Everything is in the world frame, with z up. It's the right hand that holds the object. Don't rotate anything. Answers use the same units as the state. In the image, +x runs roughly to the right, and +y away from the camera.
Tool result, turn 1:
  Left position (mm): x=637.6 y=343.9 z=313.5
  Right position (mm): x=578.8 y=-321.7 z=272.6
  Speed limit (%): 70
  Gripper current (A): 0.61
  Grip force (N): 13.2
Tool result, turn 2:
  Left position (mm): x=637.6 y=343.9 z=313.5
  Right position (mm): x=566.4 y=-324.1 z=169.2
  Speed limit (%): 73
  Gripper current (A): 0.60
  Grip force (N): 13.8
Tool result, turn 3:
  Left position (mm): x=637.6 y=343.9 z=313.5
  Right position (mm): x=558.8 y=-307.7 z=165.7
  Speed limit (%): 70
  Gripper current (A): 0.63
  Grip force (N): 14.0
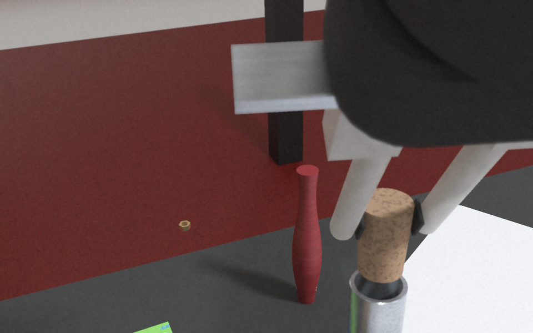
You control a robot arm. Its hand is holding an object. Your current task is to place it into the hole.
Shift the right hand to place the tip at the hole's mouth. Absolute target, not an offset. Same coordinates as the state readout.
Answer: x=558.7 y=-307.8 z=157.1
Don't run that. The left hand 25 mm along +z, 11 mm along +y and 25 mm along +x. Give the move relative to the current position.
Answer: x=25.0 y=11.0 z=25.0
